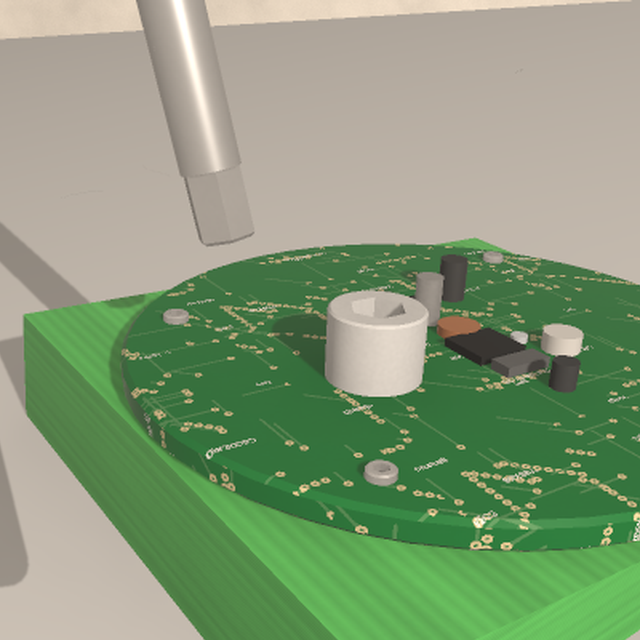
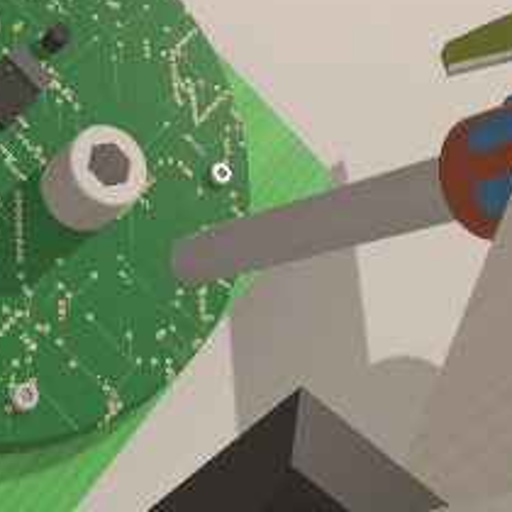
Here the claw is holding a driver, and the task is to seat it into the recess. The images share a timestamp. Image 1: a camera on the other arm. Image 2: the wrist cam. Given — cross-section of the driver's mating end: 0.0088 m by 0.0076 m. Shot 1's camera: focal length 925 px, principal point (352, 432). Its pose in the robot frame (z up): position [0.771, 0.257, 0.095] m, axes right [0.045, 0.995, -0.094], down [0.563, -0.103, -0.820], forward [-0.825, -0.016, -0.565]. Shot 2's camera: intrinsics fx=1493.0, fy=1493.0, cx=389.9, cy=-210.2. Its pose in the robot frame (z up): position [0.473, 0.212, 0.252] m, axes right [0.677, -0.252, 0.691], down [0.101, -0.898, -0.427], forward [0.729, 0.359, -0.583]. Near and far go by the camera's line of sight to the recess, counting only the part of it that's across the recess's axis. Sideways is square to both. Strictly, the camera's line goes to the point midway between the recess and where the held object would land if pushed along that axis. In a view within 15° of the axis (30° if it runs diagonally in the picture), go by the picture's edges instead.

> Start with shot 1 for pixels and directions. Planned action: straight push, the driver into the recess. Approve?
Not yet. Swing the driver's tail end 13 degrees right and 6 degrees closer to the camera, pivoting on its tip. Twist it 12 degrees clockwise, as seen from its tail end. Move the driver 22.7 mm right and 3.3 mm farther from the camera. Then push it straight in.
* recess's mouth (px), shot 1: (378, 307)
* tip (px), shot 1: (227, 239)
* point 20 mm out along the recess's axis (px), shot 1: (387, 177)
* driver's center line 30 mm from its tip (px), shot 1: (174, 15)
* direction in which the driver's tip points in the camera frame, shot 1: [0.18, 0.90, 0.39]
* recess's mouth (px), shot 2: (109, 164)
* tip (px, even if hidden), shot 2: (189, 259)
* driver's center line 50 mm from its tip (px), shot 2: (346, 216)
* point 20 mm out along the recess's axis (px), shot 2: (163, 116)
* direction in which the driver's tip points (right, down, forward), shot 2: [-0.56, 0.36, 0.74]
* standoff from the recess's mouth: 10.8 mm
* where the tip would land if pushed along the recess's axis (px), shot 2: (158, 283)
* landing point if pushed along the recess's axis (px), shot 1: (228, 309)
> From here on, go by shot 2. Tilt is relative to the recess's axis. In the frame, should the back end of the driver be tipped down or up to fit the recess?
up
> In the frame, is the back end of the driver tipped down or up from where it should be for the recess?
down
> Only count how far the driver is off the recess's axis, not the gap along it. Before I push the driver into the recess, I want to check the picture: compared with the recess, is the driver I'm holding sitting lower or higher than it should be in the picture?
lower
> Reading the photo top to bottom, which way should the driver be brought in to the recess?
Toward the top
